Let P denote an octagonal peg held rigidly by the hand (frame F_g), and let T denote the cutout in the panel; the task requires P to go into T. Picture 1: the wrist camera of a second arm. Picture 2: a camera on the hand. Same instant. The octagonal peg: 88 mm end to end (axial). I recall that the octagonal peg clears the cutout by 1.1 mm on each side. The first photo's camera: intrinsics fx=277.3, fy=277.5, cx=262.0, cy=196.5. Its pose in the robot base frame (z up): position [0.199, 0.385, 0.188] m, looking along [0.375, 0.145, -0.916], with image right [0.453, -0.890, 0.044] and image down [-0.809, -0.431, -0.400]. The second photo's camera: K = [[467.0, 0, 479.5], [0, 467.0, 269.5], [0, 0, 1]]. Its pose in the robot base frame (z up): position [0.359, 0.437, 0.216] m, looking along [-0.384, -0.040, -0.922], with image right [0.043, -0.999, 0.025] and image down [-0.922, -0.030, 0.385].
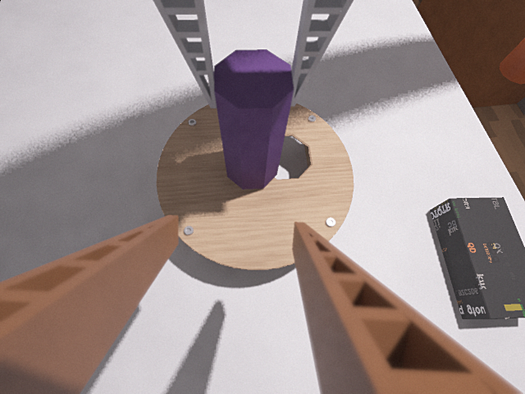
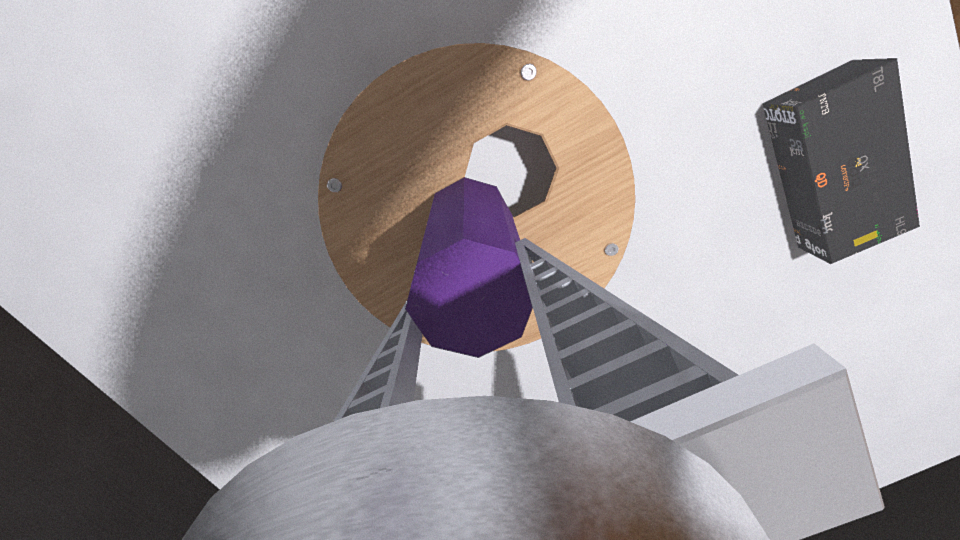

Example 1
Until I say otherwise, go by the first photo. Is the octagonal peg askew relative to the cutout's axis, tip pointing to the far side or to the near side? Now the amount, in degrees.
Far side, 0.2°

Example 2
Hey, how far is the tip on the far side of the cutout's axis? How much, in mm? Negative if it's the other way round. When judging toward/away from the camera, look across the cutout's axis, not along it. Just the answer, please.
-14.6

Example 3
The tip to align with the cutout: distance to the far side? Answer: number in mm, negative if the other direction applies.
14.6
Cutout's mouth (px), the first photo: (285, 155)
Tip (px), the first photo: (251, 166)
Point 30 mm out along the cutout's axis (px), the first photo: (290, 133)
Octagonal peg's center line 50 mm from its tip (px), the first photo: (252, 126)
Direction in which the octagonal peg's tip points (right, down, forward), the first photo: [-0.05, 0.40, 0.92]
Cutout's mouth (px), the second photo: (510, 173)
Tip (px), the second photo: (469, 219)
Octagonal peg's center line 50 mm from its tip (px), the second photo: (470, 257)
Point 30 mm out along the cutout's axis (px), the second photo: (516, 187)
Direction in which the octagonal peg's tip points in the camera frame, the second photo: [-0.03, -0.39, 0.92]
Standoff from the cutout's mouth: 1.7 mm
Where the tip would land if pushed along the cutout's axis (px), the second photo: (469, 218)
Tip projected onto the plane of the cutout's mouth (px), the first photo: (251, 167)
